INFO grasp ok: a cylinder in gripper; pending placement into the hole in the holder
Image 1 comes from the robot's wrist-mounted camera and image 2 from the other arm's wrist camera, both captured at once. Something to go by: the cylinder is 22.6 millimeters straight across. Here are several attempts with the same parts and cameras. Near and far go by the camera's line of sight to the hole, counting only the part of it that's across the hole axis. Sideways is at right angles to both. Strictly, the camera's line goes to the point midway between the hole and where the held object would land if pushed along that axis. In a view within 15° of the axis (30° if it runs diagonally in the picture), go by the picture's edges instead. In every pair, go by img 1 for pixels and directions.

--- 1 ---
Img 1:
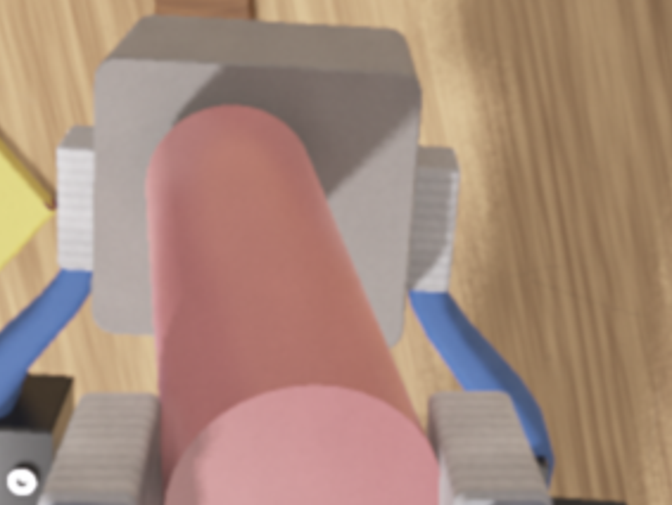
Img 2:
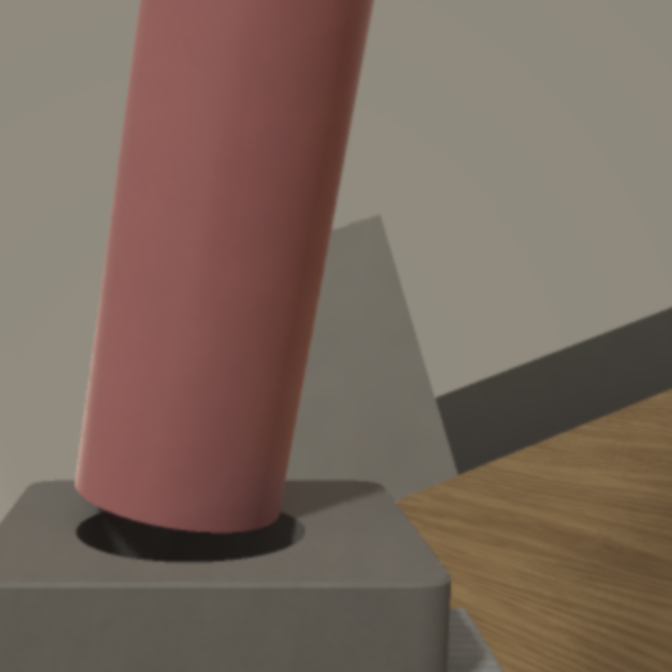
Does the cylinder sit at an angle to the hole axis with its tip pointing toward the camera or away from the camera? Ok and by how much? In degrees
2° toward

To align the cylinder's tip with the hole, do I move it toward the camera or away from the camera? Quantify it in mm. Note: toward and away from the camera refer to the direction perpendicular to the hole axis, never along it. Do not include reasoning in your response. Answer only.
5.7 mm away

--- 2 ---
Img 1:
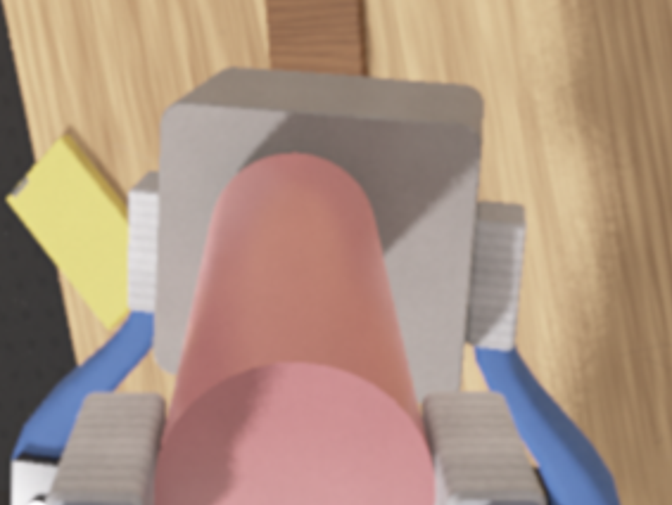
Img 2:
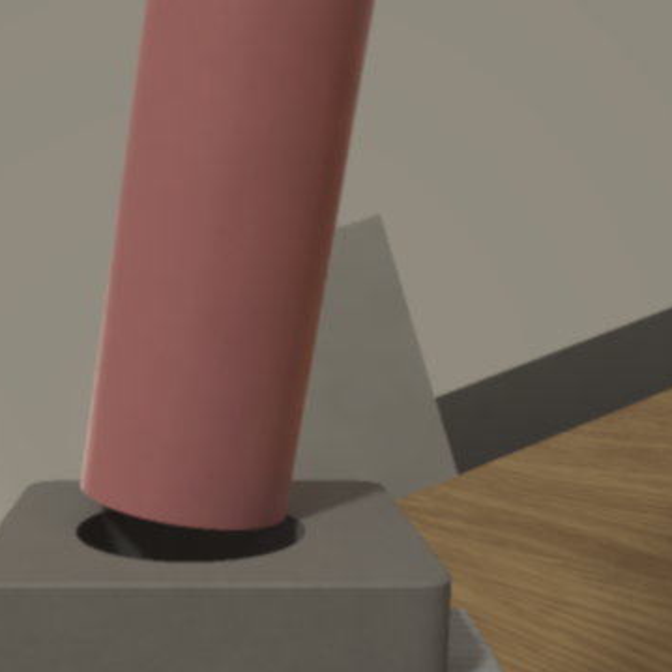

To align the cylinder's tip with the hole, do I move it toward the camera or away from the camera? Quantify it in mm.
4.9 mm away
